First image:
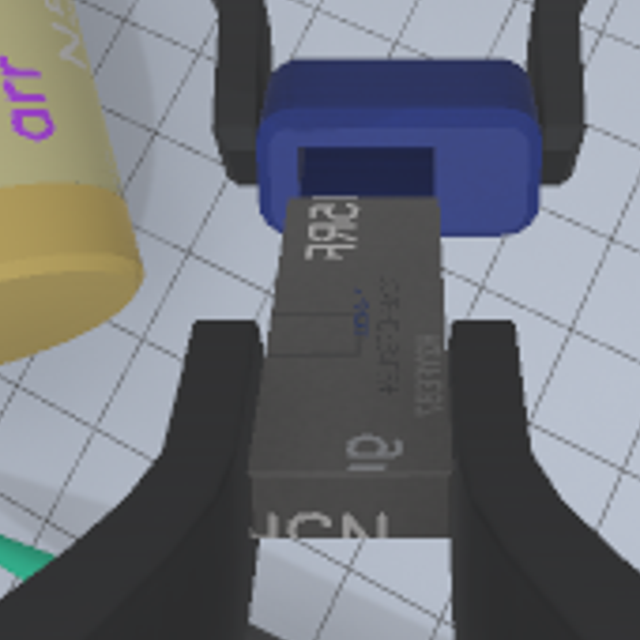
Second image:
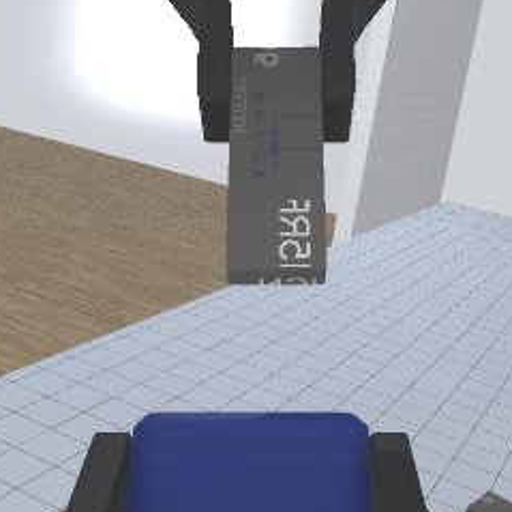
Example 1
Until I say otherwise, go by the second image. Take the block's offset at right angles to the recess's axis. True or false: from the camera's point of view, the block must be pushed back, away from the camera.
True
